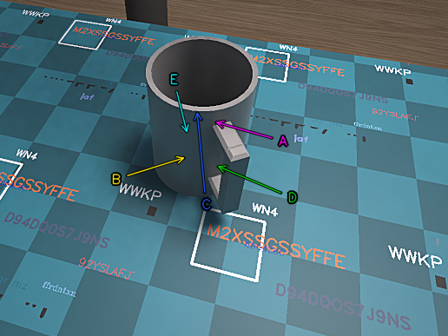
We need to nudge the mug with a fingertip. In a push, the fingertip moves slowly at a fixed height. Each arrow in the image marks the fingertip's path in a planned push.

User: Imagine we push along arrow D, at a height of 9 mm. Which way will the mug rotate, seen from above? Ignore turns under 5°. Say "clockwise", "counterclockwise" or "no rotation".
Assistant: no rotation
